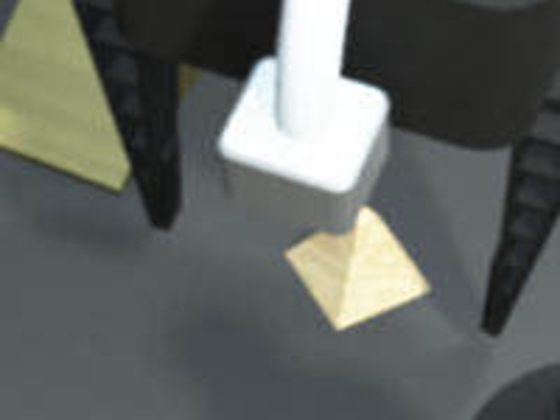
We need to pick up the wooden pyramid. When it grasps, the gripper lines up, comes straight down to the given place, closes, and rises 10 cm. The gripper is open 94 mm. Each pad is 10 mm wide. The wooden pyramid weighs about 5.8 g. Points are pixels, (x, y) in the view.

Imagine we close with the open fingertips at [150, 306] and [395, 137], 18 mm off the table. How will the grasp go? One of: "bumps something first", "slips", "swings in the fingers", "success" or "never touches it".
never touches it
